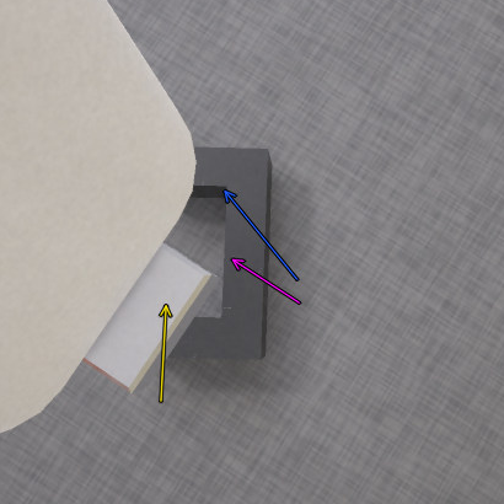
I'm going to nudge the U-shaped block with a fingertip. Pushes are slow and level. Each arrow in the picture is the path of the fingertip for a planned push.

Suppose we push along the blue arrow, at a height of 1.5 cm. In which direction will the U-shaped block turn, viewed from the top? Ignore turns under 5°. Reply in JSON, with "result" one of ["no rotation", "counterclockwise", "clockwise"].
{"result": "counterclockwise"}
